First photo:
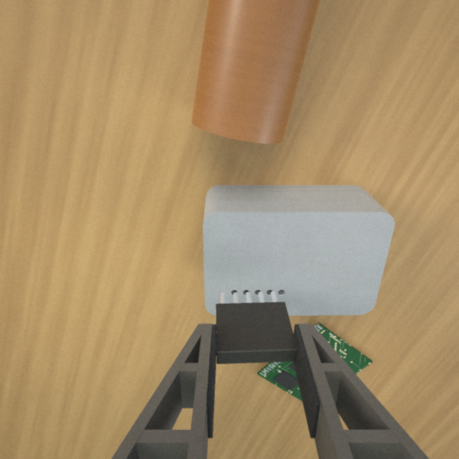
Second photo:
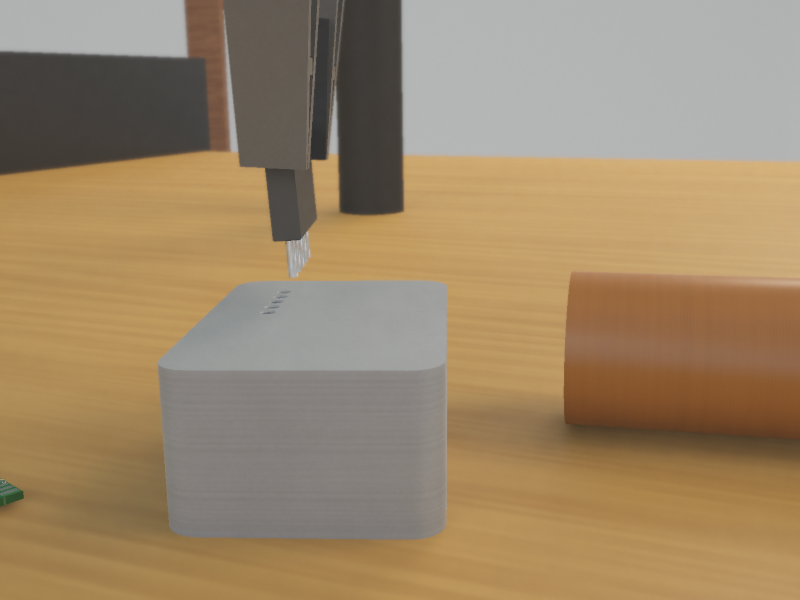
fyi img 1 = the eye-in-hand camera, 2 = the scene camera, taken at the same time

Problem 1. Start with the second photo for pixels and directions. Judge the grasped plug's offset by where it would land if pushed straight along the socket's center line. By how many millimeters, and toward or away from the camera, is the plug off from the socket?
3.9 mm away from the camera.
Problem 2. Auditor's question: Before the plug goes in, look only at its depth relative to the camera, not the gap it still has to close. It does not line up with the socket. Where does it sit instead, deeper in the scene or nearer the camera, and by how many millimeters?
Deeper in the scene, 3.9 mm
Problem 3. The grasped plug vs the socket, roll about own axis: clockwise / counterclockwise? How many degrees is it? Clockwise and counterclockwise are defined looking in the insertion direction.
Counterclockwise, 0.4°
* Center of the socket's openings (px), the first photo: (257, 292)
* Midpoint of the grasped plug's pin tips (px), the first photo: (248, 293)
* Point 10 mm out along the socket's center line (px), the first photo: (260, 308)
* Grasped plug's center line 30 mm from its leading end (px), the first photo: (256, 353)
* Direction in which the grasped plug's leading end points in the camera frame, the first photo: [-0.04, -0.51, 0.86]
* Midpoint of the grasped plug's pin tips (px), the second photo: (300, 266)
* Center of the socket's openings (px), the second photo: (276, 301)
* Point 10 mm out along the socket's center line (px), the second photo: (274, 257)
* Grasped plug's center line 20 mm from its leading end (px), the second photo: (291, 178)
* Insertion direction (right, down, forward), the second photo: [0.01, 0.98, 0.22]
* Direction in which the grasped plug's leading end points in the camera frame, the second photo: [0.08, 0.97, 0.24]
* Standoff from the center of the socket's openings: 0.70 cm
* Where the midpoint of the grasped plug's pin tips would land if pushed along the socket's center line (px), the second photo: (301, 296)
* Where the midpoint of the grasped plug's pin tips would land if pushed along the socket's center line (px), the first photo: (247, 283)
